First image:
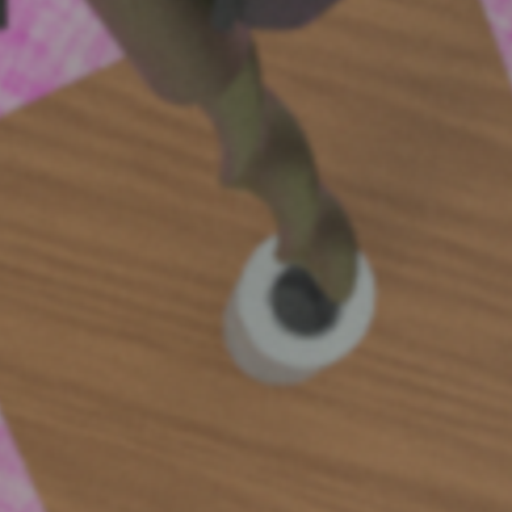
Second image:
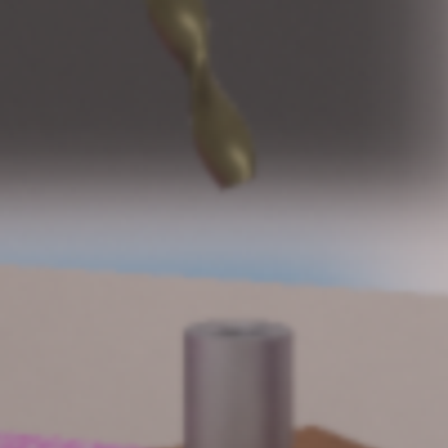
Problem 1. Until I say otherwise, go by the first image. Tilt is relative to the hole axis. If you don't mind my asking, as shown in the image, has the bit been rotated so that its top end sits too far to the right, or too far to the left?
Its top end sits 19° too far to the left.
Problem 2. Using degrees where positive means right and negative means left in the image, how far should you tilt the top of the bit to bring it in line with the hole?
19°
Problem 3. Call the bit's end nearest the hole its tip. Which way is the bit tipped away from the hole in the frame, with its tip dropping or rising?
dropping
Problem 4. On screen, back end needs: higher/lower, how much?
Lower, 9°
